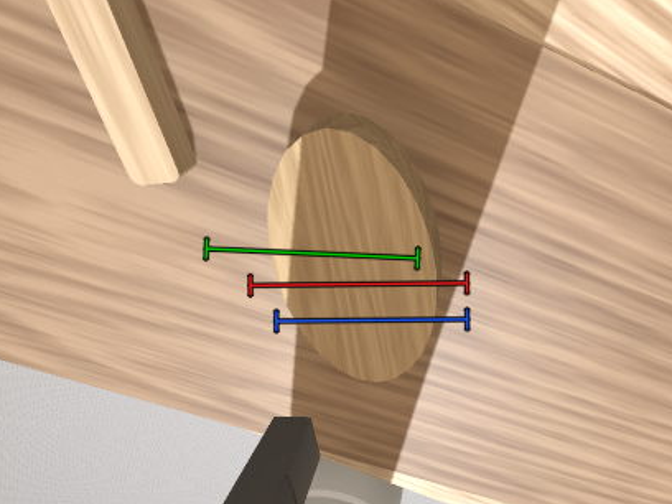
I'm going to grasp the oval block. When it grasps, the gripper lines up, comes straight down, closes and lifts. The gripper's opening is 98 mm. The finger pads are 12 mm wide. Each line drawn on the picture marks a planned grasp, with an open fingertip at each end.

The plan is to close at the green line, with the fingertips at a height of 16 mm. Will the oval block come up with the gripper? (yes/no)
no
